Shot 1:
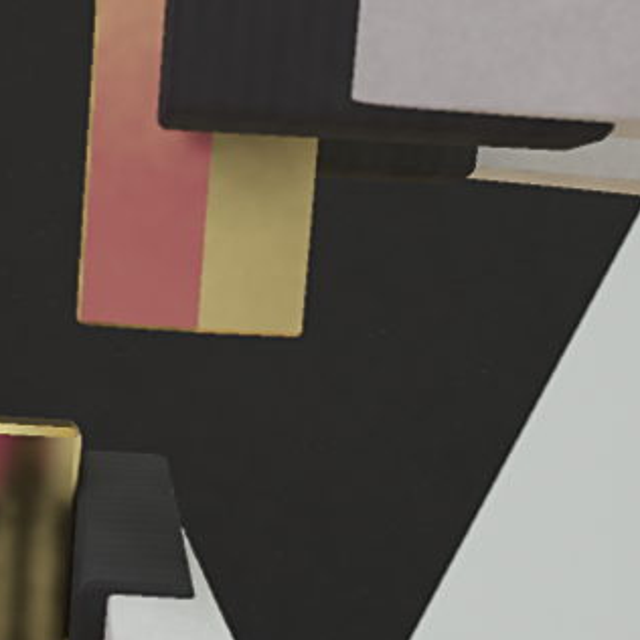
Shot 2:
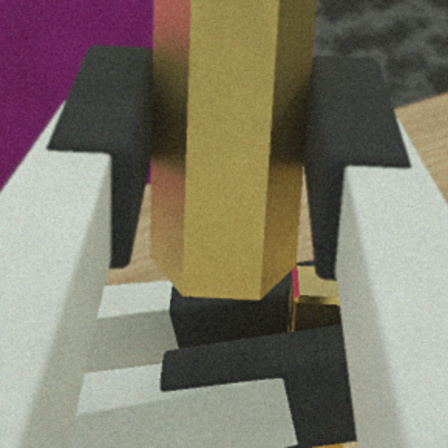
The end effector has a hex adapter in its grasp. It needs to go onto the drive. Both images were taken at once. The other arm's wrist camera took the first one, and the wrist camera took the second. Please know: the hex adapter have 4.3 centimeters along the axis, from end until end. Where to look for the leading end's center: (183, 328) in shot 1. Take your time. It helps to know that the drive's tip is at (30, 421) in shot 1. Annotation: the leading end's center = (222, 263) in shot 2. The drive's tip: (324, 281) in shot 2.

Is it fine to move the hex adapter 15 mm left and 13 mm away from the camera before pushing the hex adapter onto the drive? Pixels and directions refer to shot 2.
Not yet. That move goes the wrong way. Move the hex adapter 15 mm right and 13 mm away from the camera. Then slide it straight on.
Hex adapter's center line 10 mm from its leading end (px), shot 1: (192, 205)
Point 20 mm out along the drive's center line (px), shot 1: (43, 207)
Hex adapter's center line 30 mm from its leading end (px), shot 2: (232, 59)
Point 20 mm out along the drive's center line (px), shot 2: (335, 162)
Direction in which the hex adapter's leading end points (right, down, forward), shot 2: [-0.03, 0.93, 0.37]
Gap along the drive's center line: 10 mm
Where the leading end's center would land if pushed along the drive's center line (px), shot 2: (219, 323)
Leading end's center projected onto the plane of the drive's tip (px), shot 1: (174, 446)
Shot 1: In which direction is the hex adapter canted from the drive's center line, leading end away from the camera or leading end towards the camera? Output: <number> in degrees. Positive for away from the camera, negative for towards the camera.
0
